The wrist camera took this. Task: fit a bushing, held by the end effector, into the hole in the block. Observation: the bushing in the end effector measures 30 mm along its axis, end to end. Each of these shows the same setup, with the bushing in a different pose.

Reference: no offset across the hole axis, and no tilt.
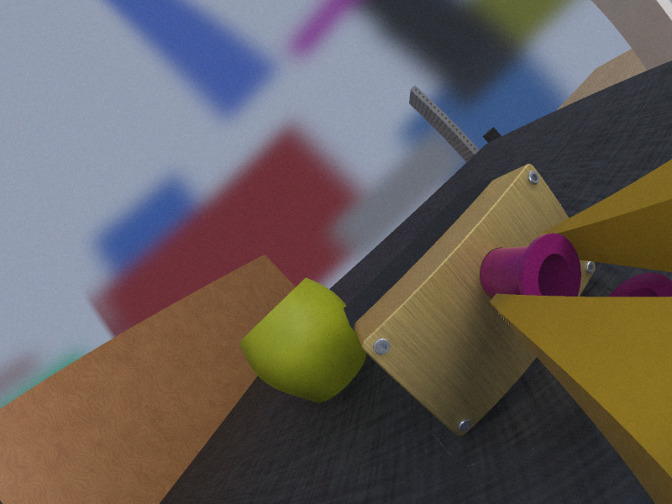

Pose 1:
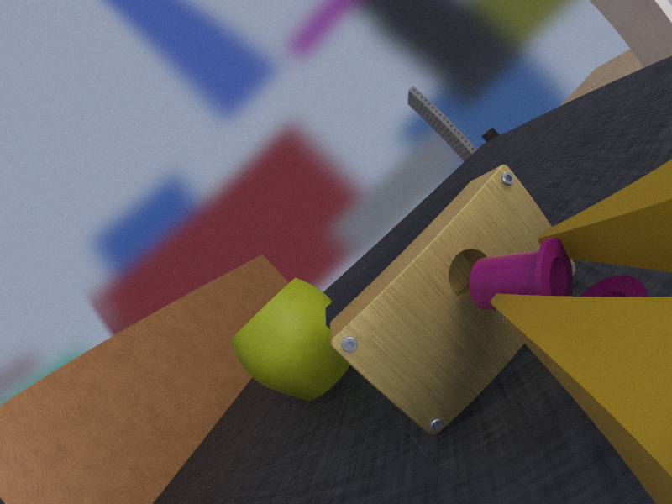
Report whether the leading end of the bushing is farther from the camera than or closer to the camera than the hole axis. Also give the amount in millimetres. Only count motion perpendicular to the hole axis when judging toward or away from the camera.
Farther, 3.4 mm

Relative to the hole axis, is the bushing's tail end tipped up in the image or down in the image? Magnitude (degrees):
Up, 7.8°

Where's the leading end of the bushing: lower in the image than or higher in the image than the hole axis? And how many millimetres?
Lower, 2.7 mm

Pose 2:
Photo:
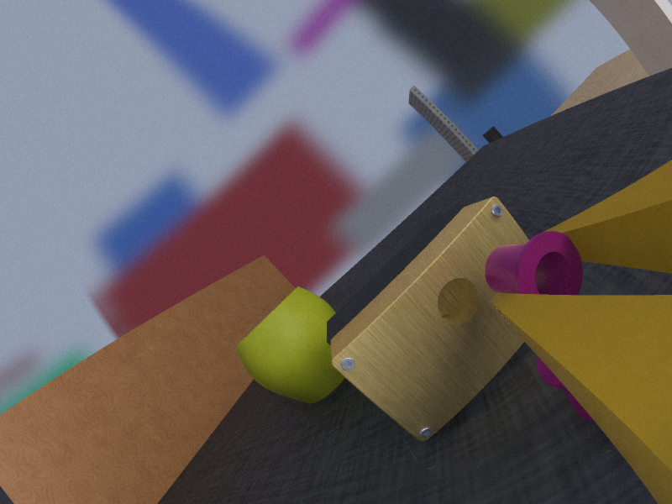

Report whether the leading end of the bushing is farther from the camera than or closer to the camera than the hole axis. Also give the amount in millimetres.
Farther, 9.9 mm

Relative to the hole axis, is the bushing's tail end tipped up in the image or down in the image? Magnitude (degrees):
Down, 1.9°

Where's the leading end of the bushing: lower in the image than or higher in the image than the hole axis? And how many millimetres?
Higher, 15.8 mm

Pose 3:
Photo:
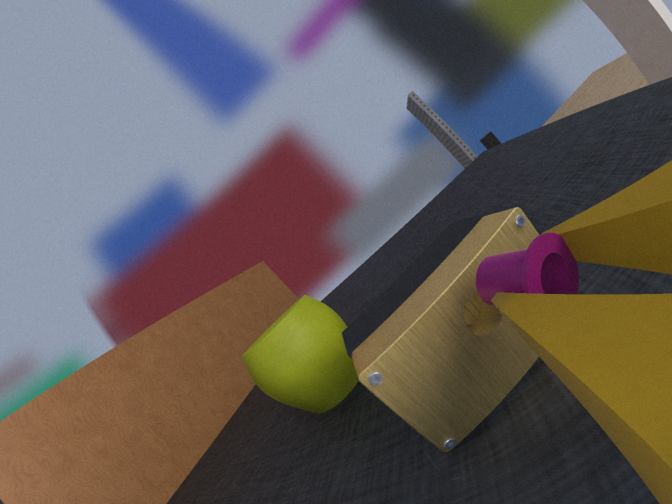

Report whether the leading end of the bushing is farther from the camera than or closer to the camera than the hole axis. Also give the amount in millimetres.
Closer, 5.9 mm

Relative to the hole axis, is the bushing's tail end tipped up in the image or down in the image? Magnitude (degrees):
Up, 6.0°

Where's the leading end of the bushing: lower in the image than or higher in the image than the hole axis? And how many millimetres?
Higher, 13.3 mm

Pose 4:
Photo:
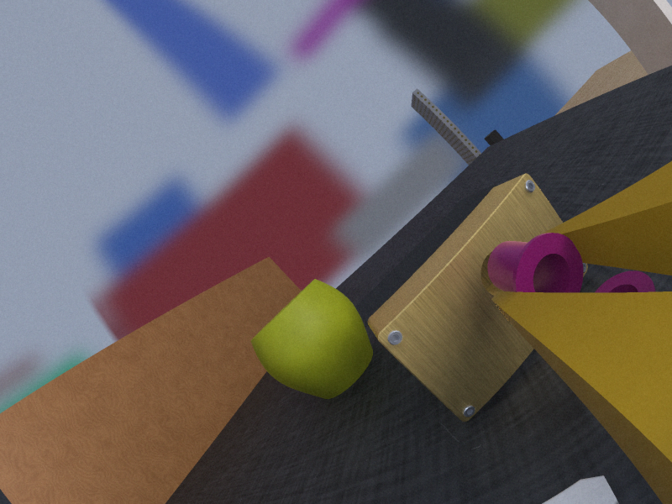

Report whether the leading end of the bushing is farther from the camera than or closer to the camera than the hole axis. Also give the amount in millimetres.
Closer, 3.6 mm

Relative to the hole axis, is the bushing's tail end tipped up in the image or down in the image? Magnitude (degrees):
Down, 6.1°

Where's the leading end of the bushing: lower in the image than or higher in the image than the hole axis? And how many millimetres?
Higher, 2.9 mm

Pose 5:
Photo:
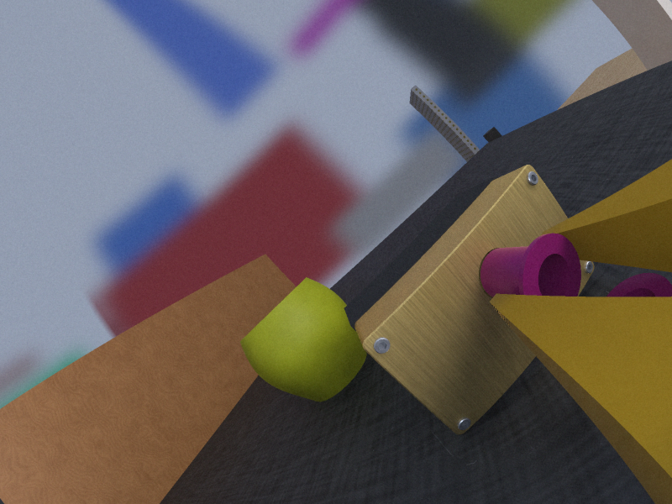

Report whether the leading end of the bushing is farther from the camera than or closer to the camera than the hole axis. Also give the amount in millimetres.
Closer, 0.1 mm

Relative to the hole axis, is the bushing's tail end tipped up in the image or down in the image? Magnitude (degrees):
Down, 0.1°

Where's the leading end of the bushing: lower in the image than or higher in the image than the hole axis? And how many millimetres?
Higher, 0.1 mm

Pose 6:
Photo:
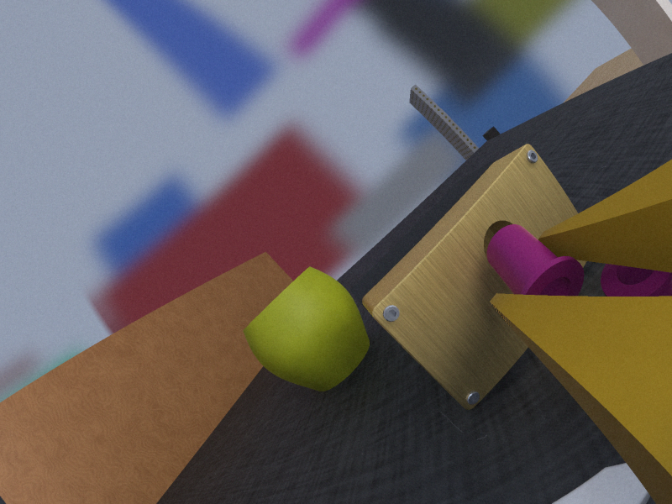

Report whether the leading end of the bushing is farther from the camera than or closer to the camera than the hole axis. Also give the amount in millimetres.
Closer, 1.7 mm

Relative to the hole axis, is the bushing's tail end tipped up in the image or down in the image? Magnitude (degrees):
Down, 31.3°

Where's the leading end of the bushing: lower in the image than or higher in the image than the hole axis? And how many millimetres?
Lower, 0.9 mm

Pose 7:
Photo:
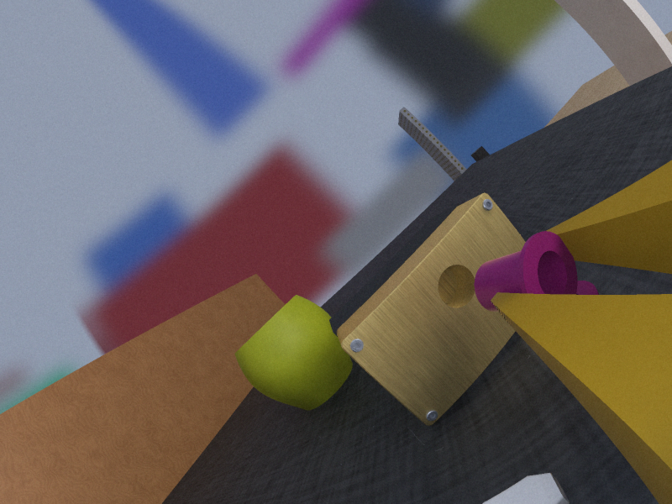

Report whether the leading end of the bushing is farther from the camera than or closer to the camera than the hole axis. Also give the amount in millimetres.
Farther, 1.9 mm

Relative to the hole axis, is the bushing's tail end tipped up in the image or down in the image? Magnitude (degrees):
Up, 6.9°

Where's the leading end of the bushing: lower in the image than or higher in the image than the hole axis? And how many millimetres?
Higher, 0.6 mm
